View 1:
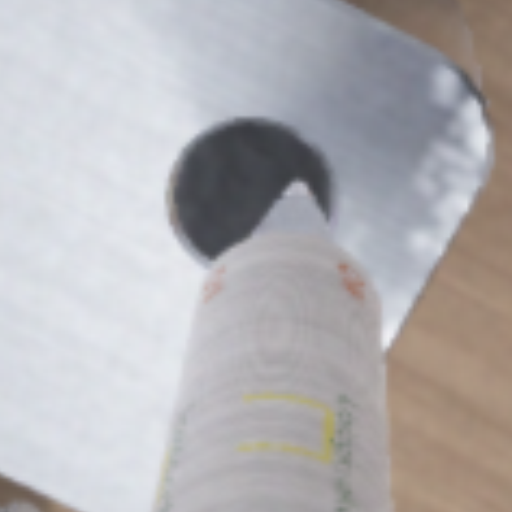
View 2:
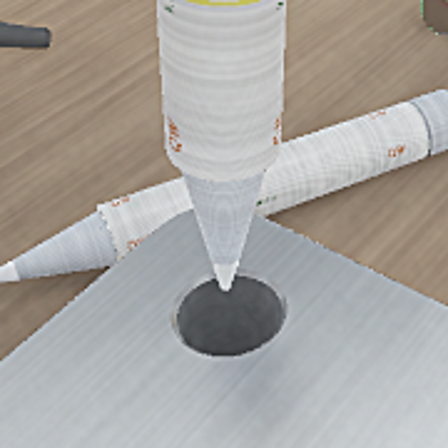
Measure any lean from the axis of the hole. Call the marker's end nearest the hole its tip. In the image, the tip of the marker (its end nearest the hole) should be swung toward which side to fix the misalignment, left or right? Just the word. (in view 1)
right

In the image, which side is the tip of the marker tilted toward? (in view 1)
Left

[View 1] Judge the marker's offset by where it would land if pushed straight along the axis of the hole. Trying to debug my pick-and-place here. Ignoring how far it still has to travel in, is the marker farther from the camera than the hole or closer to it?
Closer

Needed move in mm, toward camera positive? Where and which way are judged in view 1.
-2.6 mm

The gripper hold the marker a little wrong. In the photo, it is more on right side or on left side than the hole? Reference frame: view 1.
Right side

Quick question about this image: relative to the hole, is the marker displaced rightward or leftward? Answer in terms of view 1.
It's displaced rightward.

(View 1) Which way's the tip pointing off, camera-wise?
Toward the camera.

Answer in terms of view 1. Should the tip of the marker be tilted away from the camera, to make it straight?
Yes
